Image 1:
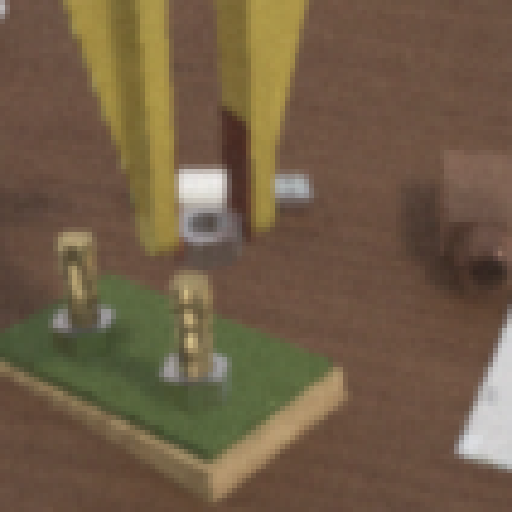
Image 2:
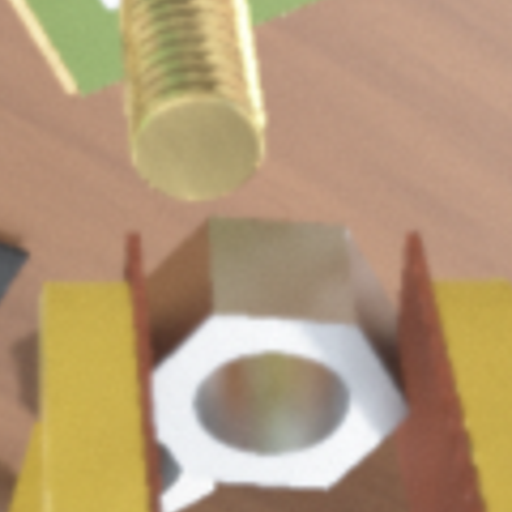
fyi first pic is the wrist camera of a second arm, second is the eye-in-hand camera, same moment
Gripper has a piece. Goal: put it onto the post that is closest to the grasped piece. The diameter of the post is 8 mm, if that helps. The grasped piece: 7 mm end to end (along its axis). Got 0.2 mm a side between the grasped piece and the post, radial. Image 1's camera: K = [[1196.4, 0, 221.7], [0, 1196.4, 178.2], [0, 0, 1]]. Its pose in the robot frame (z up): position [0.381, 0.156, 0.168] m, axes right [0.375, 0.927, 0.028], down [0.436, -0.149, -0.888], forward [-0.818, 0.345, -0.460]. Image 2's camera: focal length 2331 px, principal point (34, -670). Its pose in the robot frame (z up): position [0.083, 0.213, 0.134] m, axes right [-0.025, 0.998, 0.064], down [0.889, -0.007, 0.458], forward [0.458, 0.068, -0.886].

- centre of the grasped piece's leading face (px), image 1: (208, 252)
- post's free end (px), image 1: (189, 281)
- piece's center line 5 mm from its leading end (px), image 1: (206, 231)
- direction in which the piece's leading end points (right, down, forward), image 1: [0.05, 0.87, 0.50]
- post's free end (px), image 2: (198, 150)
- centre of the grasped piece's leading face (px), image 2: (263, 297)
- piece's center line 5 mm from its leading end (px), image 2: (269, 374)
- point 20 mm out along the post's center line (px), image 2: (232, 432)
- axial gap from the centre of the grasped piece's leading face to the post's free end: 7.5 mm
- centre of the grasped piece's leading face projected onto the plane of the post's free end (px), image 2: (249, 199)
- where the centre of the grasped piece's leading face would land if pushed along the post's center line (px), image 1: (210, 285)
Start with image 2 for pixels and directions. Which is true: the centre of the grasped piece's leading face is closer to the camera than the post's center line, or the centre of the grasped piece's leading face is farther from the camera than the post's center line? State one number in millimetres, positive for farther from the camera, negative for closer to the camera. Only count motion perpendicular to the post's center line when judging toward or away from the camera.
4.0
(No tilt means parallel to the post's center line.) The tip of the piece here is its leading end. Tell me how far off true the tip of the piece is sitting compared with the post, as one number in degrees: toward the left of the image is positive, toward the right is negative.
-3°
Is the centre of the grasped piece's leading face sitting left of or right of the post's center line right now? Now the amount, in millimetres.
right, 2.6 mm
